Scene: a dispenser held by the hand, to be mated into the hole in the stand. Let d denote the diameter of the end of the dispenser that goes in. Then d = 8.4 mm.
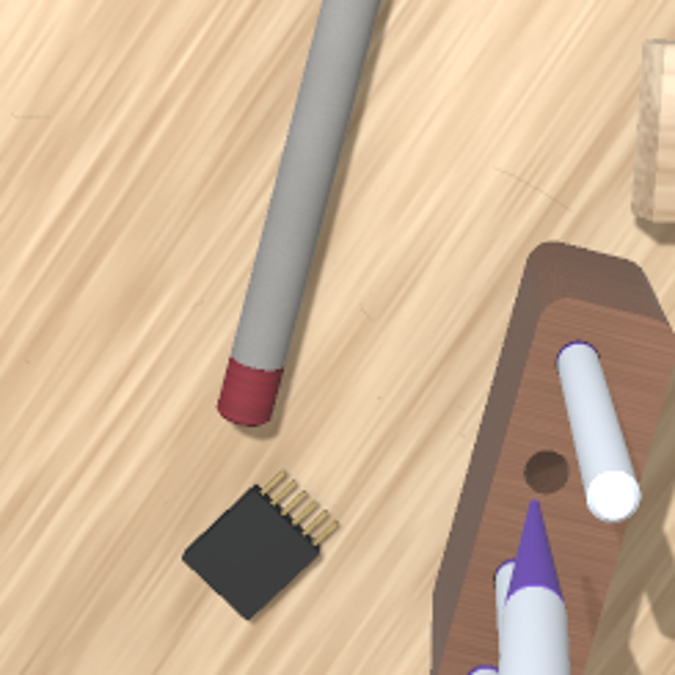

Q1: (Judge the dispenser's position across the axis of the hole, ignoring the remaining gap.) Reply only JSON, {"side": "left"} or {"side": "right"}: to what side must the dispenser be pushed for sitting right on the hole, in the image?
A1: {"side": "right"}
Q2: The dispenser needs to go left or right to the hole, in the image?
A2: Right
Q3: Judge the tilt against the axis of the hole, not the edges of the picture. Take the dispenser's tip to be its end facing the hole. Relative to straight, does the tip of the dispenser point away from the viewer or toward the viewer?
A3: away
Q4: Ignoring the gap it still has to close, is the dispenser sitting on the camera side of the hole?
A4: Yes
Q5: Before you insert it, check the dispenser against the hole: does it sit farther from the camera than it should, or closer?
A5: Closer
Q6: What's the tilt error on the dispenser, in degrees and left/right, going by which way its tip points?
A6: 2° right
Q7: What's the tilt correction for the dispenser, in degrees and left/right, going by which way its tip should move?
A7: 2° left
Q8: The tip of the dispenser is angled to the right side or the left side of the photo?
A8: It is angled to the right side.
